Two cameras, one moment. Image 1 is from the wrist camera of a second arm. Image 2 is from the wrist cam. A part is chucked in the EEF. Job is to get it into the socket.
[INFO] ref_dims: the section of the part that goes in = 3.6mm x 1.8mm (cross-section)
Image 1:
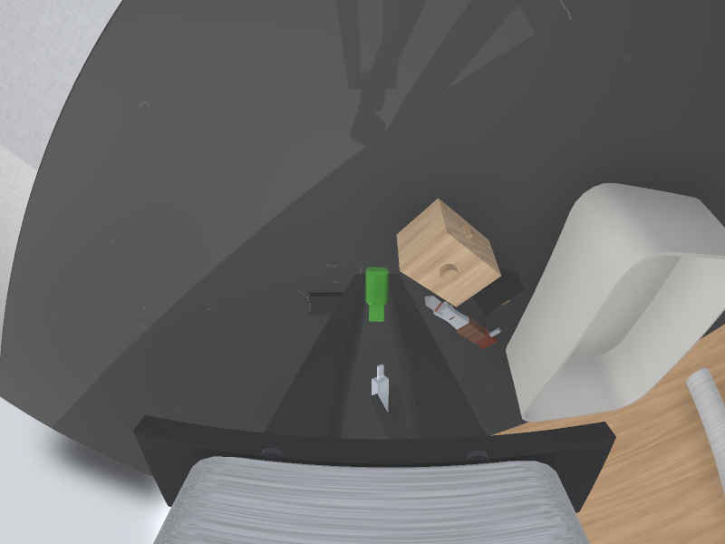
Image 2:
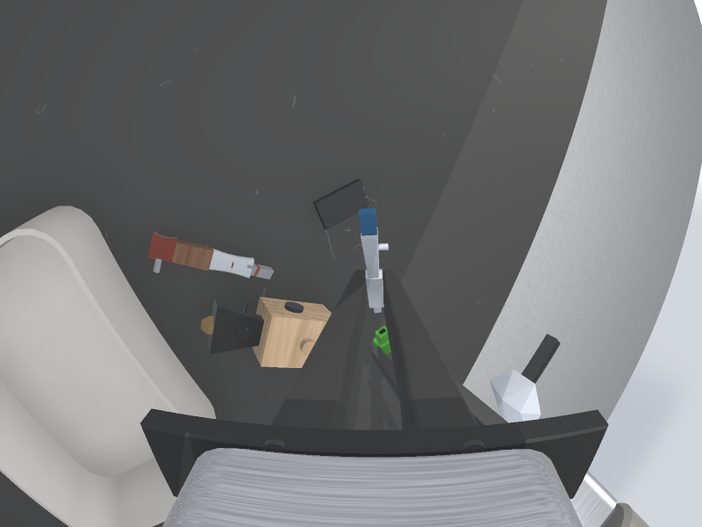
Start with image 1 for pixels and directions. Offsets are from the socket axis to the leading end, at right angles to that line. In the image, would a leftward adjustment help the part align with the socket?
Yes

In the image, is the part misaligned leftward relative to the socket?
No

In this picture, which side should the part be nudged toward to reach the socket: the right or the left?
It should be nudged toward the left.
